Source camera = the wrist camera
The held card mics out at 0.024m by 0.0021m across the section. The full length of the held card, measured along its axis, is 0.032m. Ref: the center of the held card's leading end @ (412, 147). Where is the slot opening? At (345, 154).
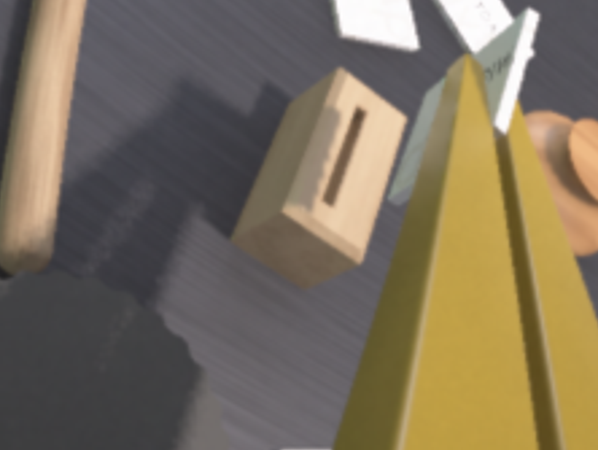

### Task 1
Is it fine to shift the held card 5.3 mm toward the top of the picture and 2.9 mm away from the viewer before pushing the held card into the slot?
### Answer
Not yet. Tilt the held card's rear end 4° toward the bottom of the picture and 10° away from the viewer, pivoting on its leading end. Then make that move, and push it straight in.
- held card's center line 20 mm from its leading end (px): (474, 100)
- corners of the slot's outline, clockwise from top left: (357, 104), (367, 111), (333, 207), (322, 200)
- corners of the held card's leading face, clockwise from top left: (426, 93), (435, 98), (397, 206), (386, 200)
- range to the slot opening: 18.2 cm
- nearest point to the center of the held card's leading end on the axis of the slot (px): (406, 116)
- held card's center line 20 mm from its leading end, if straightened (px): (491, 100)
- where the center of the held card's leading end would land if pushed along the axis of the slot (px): (351, 183)
